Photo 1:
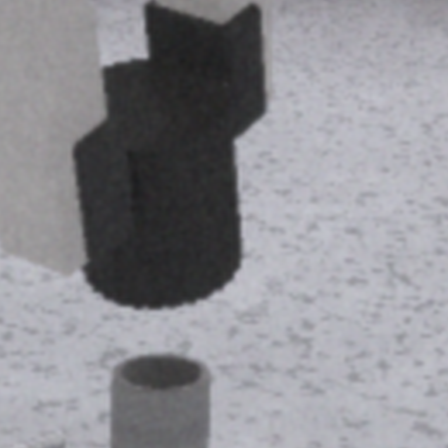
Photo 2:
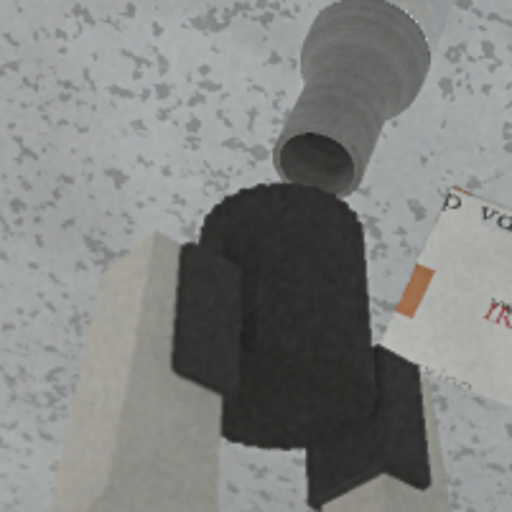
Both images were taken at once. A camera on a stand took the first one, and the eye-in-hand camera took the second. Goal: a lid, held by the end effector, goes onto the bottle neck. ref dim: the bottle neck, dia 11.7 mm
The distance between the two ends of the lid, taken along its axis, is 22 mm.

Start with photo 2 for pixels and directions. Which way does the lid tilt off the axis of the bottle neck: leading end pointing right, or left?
Left

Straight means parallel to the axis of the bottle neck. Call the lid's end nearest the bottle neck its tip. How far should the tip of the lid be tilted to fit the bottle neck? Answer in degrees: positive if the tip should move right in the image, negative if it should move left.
+19°
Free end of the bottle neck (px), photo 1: (161, 372)
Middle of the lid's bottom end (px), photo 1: (162, 258)
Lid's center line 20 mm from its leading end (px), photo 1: (147, 115)
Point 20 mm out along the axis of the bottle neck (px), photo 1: (165, 211)
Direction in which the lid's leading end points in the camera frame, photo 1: [0.02, 0.83, 0.55]
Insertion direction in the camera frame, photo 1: [-0.05, 0.96, 0.27]
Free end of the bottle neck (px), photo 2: (316, 165)
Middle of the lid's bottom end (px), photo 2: (281, 238)
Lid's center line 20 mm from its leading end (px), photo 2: (282, 388)
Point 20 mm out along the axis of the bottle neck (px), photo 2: (268, 271)
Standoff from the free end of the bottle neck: 14.1 mm
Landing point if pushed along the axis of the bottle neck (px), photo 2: (314, 166)
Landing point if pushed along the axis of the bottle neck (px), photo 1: (159, 371)
